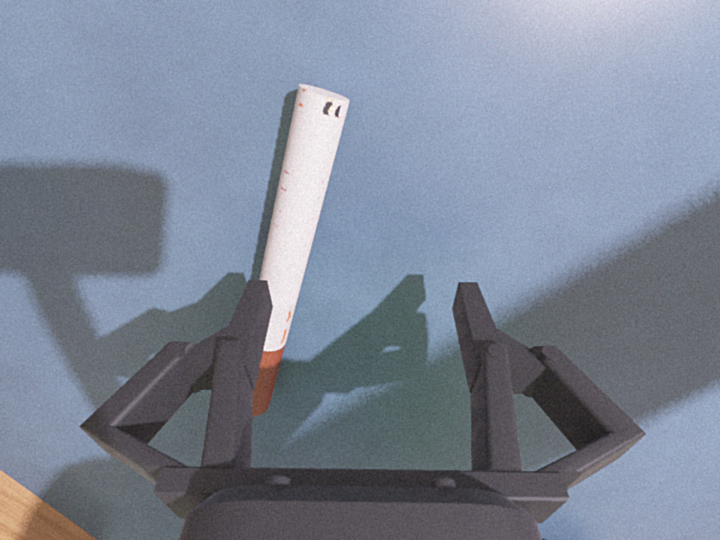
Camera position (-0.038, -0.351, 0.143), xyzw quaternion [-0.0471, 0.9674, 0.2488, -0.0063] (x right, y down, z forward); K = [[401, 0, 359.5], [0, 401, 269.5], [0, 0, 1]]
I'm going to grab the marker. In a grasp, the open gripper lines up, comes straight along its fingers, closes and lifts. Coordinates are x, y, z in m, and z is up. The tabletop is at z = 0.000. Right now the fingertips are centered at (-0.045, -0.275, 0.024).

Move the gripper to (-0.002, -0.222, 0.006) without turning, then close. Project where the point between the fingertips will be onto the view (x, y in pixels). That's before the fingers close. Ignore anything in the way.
(257, 364)

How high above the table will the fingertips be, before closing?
0.006 m

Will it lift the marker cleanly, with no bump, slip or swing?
Yes

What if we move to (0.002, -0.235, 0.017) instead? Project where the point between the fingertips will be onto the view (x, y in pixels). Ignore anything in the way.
(239, 358)

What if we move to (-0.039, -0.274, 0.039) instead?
(342, 321)
